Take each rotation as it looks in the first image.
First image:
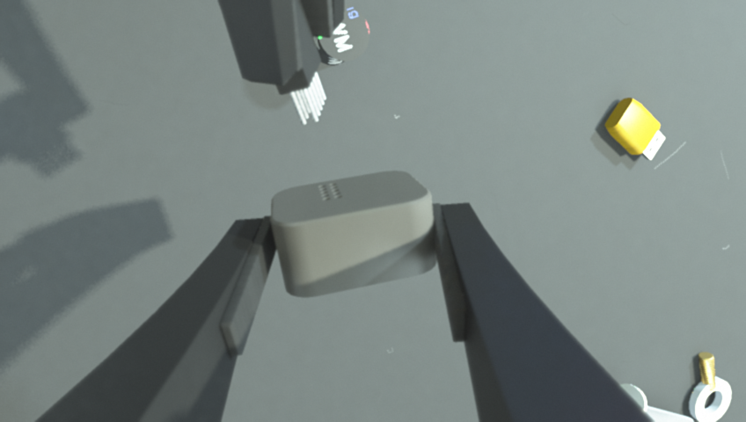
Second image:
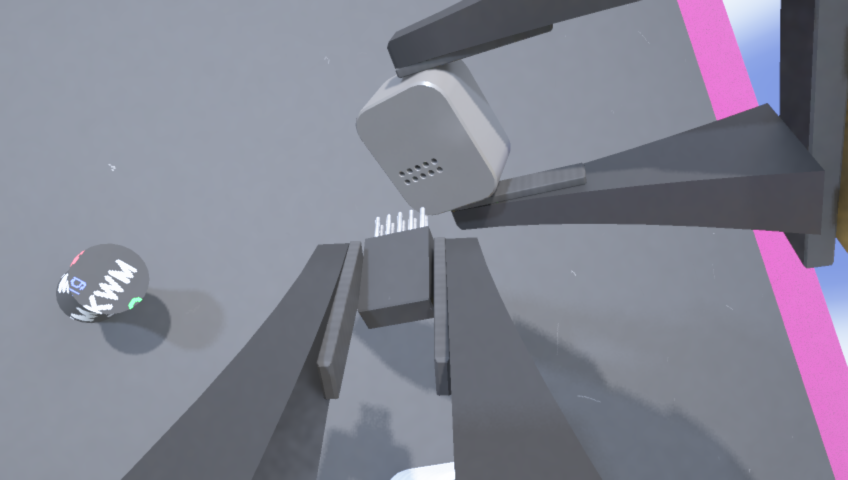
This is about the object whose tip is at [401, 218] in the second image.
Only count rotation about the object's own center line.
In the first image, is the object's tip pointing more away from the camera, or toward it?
Away

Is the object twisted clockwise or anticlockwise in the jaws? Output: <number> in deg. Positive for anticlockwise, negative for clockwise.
12

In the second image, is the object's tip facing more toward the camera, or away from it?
Away

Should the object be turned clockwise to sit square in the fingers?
Yes
